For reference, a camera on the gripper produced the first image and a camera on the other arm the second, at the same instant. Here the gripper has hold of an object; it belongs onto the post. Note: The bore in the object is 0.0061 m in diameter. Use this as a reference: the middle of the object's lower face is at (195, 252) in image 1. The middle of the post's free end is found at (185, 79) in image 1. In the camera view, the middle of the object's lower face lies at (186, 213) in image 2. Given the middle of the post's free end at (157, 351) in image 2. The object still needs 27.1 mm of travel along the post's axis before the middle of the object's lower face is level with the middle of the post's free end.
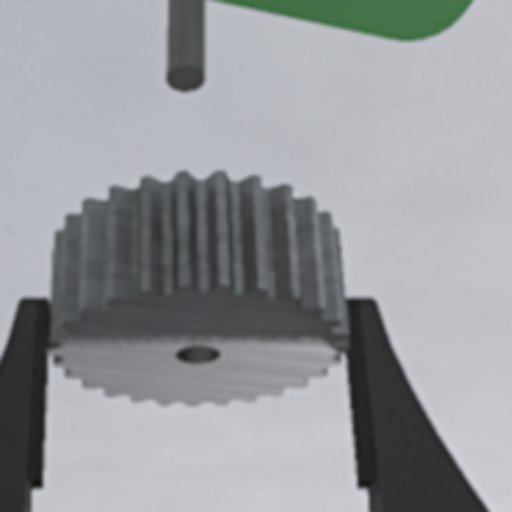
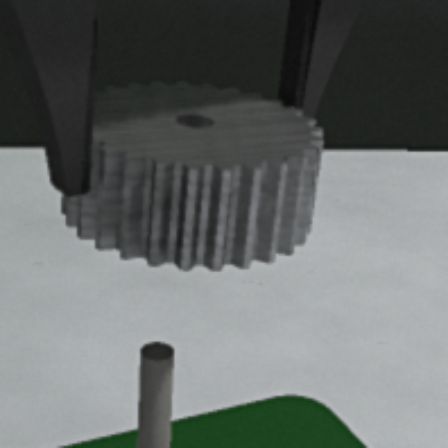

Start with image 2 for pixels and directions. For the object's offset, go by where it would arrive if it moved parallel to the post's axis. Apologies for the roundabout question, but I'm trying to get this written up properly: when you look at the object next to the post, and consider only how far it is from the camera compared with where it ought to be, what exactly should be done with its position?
Move it farther from the camera
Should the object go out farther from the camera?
Yes
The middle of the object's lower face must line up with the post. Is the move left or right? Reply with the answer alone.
left
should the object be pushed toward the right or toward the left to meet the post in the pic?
toward the left
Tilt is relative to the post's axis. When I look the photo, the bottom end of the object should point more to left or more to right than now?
right
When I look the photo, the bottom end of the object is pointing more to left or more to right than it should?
left
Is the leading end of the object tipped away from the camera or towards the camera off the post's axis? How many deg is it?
0°
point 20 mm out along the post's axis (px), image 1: (183, 193)
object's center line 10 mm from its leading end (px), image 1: (196, 316)
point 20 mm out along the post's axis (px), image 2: (161, 247)
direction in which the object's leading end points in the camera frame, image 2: [-0.08, 0.91, 0.41]
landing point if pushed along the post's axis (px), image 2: (179, 357)
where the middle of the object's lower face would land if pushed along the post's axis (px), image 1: (197, 96)
